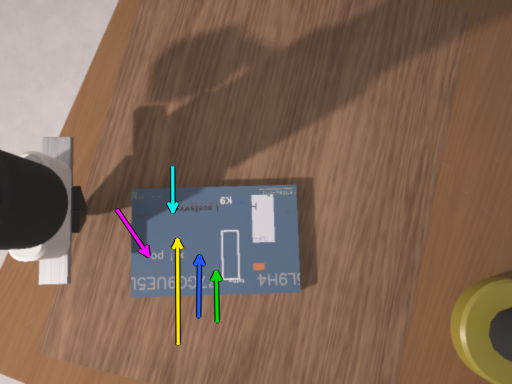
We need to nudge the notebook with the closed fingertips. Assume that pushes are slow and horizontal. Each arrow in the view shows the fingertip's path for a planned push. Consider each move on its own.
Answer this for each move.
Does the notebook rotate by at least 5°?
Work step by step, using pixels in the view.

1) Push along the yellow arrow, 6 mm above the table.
Center of mass: (215, 240)
Path: (178, 343) to (177, 239)
Looking along the push, its line passes 34 mm left of the center of mass.
Pushing on the left turns it clockwise.
Answer: Yes.

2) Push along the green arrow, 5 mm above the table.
Center of mass: (215, 240)
Path: (217, 321) to (216, 271)
The line of the push goes through the center of mass.
That leaves almost no lever to turn it.
Answer: No.
